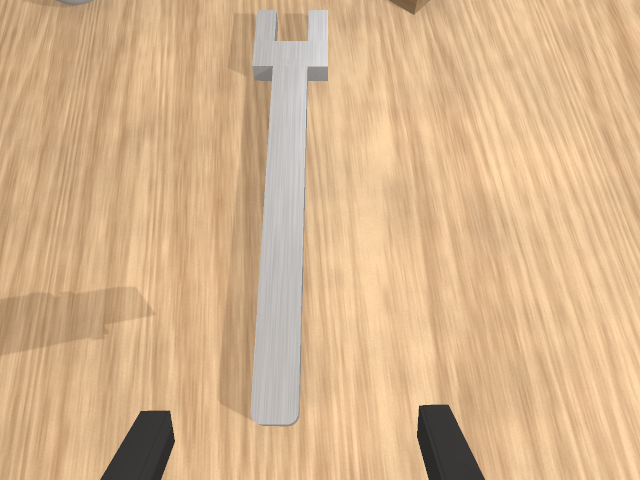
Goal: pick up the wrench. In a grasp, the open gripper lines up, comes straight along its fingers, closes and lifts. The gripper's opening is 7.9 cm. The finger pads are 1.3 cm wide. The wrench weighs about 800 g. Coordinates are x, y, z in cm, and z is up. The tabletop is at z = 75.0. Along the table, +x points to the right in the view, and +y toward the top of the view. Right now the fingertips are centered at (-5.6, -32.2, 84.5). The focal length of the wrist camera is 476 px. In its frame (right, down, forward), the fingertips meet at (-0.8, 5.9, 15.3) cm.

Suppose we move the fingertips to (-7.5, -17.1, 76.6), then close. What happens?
It's held firmly, and lifts cleanly.
